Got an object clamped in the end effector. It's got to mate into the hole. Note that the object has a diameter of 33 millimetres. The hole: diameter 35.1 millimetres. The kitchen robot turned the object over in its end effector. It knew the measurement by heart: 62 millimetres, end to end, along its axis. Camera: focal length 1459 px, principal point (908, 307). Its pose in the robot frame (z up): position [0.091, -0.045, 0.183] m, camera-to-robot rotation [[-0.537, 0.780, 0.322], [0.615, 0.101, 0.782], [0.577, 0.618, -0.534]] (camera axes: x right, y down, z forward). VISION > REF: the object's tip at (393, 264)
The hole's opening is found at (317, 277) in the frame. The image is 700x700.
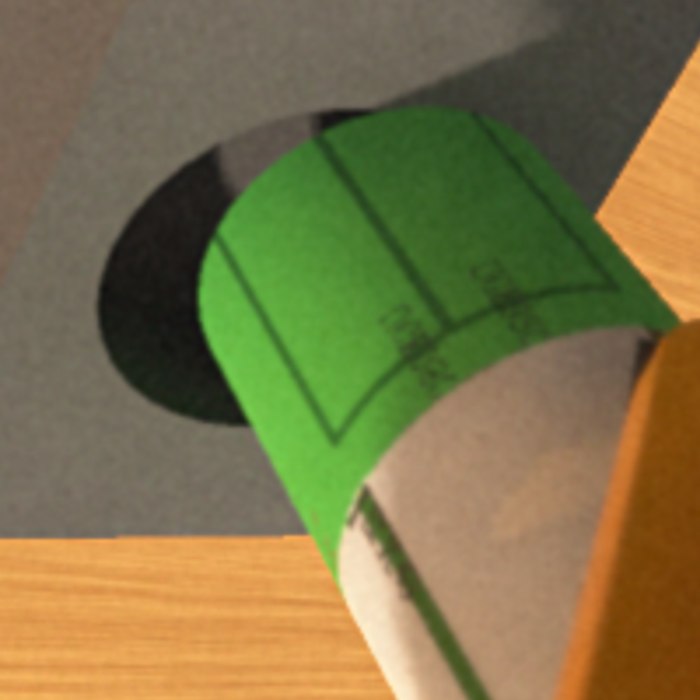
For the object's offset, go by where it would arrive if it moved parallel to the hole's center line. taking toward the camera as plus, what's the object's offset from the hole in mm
-2.2 mm
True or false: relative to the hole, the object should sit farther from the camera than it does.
False
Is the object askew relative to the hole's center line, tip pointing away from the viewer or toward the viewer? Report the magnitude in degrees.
2° away
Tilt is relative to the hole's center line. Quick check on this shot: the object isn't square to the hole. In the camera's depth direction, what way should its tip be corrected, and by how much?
Toward the camera, 2°
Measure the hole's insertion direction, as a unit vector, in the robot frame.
[0.00, 0.00, -1.00]
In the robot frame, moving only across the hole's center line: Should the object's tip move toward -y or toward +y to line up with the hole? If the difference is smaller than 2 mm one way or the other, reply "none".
-y
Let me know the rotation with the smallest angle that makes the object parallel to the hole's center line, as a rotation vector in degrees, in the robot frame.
[-1, 2, 0]
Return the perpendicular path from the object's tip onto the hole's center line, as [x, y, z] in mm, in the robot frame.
[3.0, -5.7, 0.0]
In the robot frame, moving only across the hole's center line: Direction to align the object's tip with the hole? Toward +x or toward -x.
+x
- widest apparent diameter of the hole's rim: 424 px
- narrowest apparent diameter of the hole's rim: 295 px
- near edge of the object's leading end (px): (315, 132)
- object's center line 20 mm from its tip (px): (487, 401)
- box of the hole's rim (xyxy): [96, 110, 503, 426]
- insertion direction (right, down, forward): [-0.58, -0.62, 0.53]
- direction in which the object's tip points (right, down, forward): [-0.59, -0.58, 0.56]
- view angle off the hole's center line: 44°
